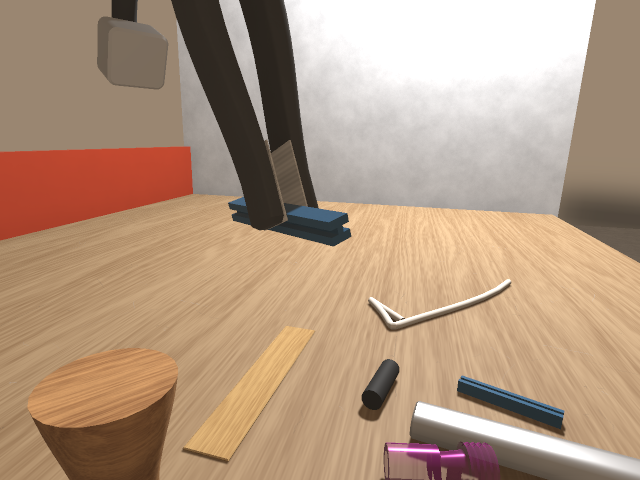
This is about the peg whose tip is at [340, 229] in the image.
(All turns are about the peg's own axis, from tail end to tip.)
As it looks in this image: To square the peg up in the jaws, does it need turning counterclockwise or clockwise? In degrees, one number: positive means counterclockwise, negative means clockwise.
-14
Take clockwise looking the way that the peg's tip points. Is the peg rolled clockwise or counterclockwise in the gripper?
Clockwise
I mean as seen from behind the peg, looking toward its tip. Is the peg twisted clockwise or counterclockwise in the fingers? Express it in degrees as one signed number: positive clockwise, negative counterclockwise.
14
